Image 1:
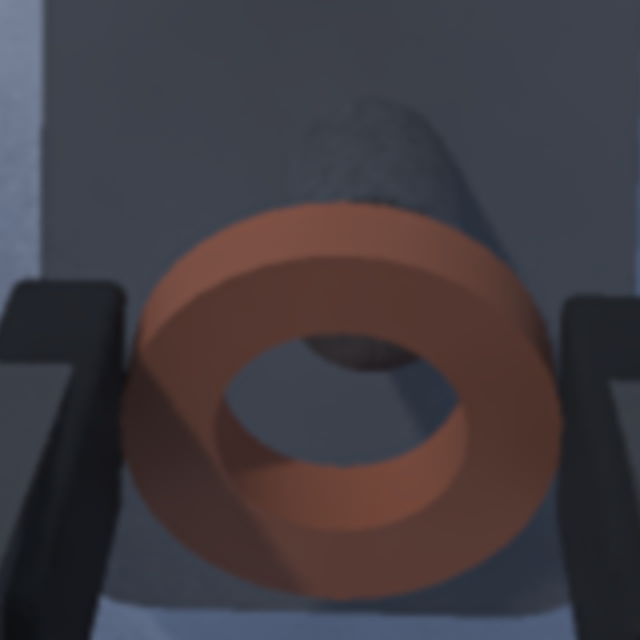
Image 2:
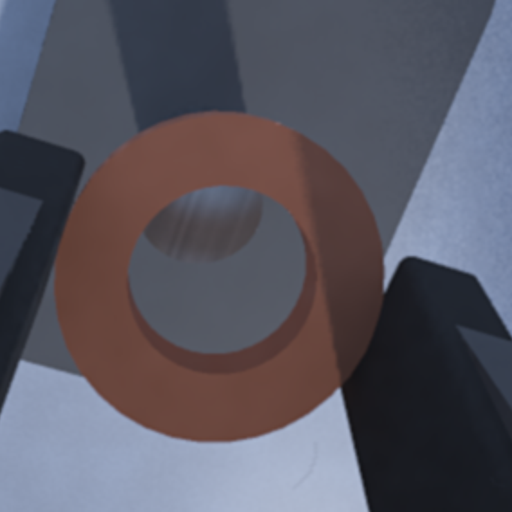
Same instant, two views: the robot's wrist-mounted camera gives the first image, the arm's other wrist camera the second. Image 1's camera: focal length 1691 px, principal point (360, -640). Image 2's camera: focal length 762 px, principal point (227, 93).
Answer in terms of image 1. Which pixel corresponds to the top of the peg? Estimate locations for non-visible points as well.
(371, 285)
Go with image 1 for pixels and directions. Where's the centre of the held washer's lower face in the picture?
(342, 373)
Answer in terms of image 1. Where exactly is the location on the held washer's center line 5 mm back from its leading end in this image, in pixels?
(340, 429)
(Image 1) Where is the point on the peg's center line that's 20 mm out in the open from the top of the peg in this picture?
(370, 445)
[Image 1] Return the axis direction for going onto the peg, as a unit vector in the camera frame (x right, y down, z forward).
[0.01, -0.06, 1.00]
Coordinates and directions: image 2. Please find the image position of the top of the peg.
(199, 206)
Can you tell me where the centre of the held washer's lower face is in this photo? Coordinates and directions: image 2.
(218, 266)
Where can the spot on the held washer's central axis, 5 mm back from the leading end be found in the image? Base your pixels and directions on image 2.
(223, 279)
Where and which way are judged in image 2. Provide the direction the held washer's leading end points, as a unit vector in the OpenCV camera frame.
[-0.11, -0.05, 0.99]
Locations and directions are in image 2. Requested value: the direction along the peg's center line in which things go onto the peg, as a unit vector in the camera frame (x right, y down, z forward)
[-0.04, -0.27, 0.96]
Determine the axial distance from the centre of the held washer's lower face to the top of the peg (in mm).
12.8 mm
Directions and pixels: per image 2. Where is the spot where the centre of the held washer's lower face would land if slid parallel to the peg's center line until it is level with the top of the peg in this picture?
(215, 216)
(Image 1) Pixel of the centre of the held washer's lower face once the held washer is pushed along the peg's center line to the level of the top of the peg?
(345, 277)
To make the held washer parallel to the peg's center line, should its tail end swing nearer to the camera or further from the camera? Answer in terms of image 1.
nearer
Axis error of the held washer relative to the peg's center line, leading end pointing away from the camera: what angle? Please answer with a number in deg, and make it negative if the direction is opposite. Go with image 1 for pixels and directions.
-13
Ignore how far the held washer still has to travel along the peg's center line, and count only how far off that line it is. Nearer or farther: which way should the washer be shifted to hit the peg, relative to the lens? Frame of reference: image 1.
Farther
